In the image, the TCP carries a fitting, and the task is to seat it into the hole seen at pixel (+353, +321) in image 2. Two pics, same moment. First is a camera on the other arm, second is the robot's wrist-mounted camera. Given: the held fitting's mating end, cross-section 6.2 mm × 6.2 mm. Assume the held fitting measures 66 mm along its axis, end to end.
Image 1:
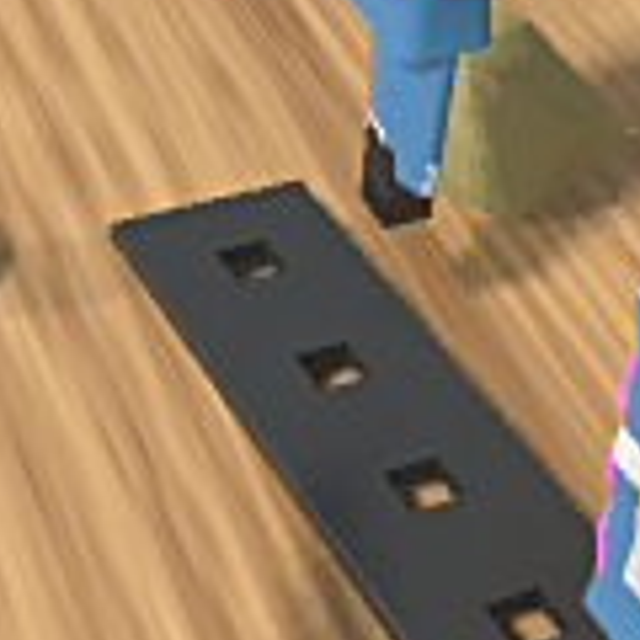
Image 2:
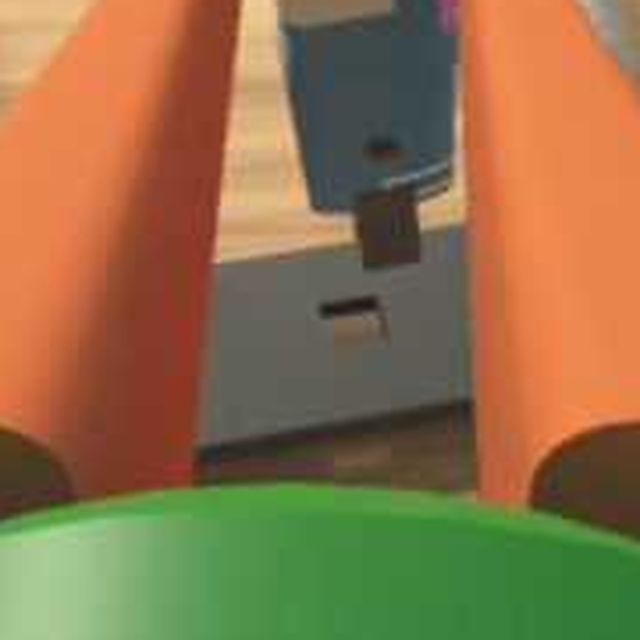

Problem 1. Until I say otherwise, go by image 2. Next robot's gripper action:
Swing the fitting's top 3.7 deg right, pivoting on its tip. Move the fitting 3.8 mm left and 7.6 mm away from the camera. Then push it straight in.
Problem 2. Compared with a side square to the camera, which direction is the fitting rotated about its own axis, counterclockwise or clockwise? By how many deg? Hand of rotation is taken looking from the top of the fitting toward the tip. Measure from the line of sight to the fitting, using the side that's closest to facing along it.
7.5 deg counterclockwise
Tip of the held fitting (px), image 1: (395, 209)
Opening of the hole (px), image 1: (332, 365)
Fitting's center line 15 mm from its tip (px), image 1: (406, 102)
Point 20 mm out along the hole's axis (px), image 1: (340, 227)
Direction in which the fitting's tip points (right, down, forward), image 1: [-0.10, 0.72, 0.69]
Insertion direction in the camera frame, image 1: [-0.08, 0.76, 0.65]
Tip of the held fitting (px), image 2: (387, 247)
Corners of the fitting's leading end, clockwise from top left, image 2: (353, 233), (410, 222), (422, 262), (364, 274)
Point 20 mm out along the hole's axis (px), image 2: (351, 191)
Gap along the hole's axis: 18.9 mm
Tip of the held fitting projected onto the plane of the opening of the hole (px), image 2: (387, 372)
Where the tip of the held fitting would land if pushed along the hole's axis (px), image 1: (385, 338)
